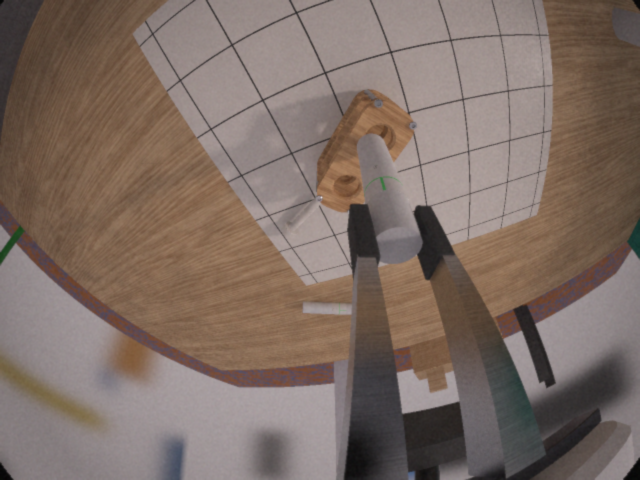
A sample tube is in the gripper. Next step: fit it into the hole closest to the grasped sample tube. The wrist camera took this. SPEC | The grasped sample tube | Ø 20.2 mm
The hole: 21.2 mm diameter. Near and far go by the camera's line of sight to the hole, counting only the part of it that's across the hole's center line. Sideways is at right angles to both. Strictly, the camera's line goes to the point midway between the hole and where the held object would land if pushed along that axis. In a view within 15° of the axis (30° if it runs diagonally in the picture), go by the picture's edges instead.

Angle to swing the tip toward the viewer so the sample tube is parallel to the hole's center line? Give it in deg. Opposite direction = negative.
2
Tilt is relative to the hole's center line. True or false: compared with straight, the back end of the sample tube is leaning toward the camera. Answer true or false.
true
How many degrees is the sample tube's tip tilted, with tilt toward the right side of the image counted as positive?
3°
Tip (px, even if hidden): [371, 146]
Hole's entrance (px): [379, 139]
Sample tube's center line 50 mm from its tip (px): [381, 182]
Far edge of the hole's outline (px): [385, 150]
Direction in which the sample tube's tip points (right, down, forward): [0.07, -0.68, 0.73]
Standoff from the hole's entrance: 7.0 mm
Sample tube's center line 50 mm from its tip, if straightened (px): [387, 183]
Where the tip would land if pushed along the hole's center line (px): [369, 142]
